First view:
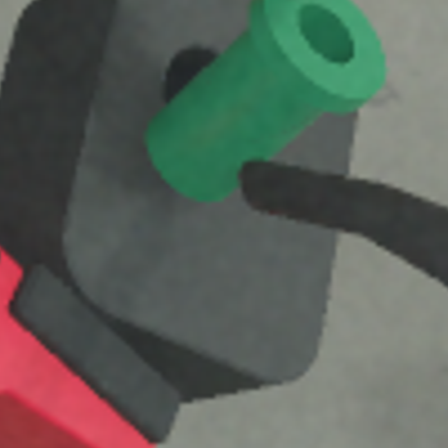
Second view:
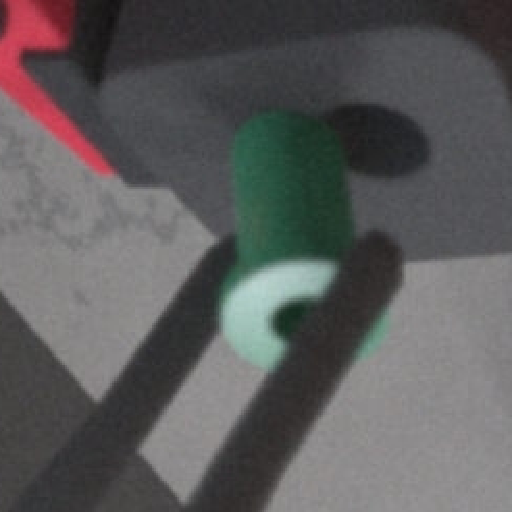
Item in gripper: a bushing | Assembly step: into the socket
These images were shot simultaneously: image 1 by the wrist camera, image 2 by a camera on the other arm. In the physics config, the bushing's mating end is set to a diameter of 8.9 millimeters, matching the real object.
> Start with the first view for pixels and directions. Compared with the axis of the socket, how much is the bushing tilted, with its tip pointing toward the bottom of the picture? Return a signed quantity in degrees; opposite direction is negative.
18

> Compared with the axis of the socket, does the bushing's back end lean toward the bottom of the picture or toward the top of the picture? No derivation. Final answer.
up

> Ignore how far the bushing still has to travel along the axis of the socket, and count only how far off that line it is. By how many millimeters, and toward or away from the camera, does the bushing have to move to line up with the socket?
5.6 mm away from the camera.

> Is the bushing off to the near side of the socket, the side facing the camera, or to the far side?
near

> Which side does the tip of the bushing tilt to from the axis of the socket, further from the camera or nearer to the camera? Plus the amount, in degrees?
7° nearer

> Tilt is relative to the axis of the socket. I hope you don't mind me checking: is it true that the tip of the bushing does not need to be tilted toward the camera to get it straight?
Yes
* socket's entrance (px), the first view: [208, 98]
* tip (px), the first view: [191, 156]
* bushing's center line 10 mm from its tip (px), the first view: [264, 89]
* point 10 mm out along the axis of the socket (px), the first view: [287, 68]
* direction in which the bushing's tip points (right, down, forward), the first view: [-0.63, 0.53, 0.57]
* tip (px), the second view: [288, 156]
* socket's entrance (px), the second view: [374, 144]
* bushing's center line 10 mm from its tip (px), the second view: [299, 244]
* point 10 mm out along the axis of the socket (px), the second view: [358, 249]
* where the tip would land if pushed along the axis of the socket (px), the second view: [291, 140]
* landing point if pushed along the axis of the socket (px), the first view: [178, 160]

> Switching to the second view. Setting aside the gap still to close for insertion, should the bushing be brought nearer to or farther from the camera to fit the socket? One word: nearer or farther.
nearer
